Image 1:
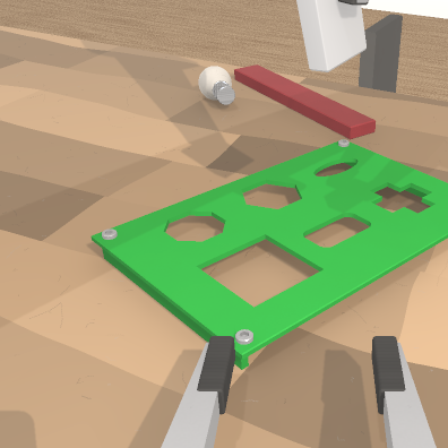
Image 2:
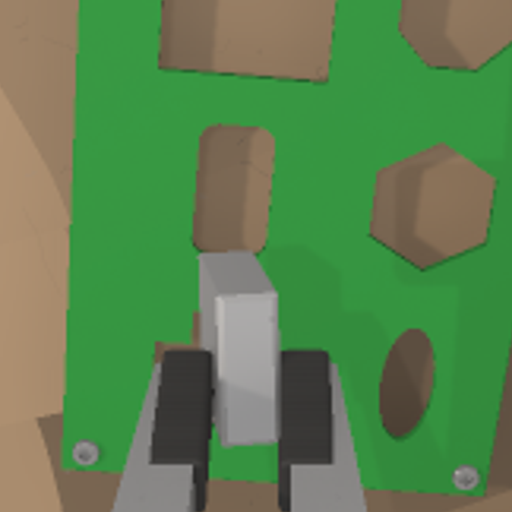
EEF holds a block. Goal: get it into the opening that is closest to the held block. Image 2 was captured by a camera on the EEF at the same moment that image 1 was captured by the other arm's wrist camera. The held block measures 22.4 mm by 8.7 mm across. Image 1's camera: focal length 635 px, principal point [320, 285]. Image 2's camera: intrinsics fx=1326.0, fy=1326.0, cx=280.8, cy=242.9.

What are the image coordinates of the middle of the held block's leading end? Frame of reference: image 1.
[338, 60]

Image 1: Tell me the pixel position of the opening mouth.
[337, 229]

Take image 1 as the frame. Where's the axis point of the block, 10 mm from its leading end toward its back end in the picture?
[334, 31]

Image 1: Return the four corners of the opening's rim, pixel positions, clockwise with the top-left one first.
[298, 234], [348, 210], [375, 224], [325, 249]

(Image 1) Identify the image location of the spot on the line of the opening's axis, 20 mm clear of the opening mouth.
[339, 186]

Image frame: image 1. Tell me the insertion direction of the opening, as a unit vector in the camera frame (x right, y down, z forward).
[-0.02, 0.81, 0.59]

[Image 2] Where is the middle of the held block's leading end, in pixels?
[226, 318]

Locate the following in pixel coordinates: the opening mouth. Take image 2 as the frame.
[233, 193]

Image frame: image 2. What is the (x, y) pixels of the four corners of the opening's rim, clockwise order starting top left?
[200, 122], [277, 128], [264, 260], [190, 255]

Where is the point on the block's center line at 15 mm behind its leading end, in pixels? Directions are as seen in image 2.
[239, 347]

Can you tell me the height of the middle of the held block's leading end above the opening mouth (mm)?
71

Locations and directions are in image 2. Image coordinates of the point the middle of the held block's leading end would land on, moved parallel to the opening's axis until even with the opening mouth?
[229, 173]

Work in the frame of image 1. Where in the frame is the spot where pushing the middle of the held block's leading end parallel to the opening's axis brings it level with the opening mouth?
[332, 233]

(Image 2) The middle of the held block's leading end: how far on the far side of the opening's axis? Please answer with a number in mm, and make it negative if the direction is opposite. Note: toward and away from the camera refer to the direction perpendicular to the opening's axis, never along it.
-4

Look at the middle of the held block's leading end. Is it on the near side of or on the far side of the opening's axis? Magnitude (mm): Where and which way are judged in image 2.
4 mm to the near side

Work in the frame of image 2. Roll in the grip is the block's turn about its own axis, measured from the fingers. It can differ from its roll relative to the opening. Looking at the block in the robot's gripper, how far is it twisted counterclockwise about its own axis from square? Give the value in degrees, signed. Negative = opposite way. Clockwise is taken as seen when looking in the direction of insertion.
1

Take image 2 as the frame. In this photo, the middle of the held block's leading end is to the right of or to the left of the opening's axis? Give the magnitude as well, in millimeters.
1 mm left

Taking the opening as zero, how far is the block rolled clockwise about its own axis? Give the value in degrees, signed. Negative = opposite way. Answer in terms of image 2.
-5

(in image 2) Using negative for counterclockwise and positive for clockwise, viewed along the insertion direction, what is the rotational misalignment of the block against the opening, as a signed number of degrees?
-5°

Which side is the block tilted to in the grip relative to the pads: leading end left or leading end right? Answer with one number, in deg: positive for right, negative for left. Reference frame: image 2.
-9

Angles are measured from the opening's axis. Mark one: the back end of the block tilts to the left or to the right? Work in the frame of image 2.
right

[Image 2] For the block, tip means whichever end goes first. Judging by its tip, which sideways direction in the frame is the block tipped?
Left

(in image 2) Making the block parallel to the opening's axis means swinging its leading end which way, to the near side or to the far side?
near side
